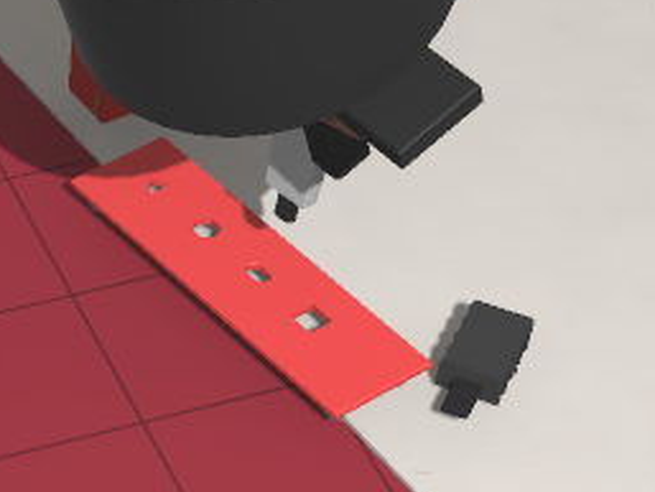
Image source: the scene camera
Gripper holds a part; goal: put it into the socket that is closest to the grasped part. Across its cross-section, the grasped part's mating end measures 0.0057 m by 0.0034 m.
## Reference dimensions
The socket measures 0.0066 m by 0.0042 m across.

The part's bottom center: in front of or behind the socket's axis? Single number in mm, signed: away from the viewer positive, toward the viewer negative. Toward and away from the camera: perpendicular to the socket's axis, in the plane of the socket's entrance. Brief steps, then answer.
Bottom at (284,216), socket at (258,272)
Gap along the axis ≈ 18.7 mm
Pushed straight in, it lands at (275,276)
Its miss has a component of 1.4 px toward the viewer
Scale that way ≈ 2.88 px/mm
Offset = 1.4 / 2.88 = 0.5 mm
Answer: -0.5
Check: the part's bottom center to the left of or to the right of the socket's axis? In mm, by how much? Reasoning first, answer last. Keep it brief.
Bottom at (284,216), socket at (258,272)
Gap along the axis ≈ 18.7 mm
Pushed straight in, it lands at (275,276)
Its miss has a component of 17.2 px to the right
Scale that way ≈ 4.26 px/mm
Offset = 17.2 / 4.26 = 4.0 mm
Answer: right, 4.0 mm
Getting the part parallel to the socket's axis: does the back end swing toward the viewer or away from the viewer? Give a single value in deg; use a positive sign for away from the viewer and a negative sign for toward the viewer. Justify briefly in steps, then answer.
If it were straight, the part would be seen about 49° from end-on
It's seen about 52° from end-on
Its back end leans 52 - 49 = 3° away from the viewer, so its bottom points toward the viewer
Answer: -3
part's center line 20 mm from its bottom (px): (301,147)
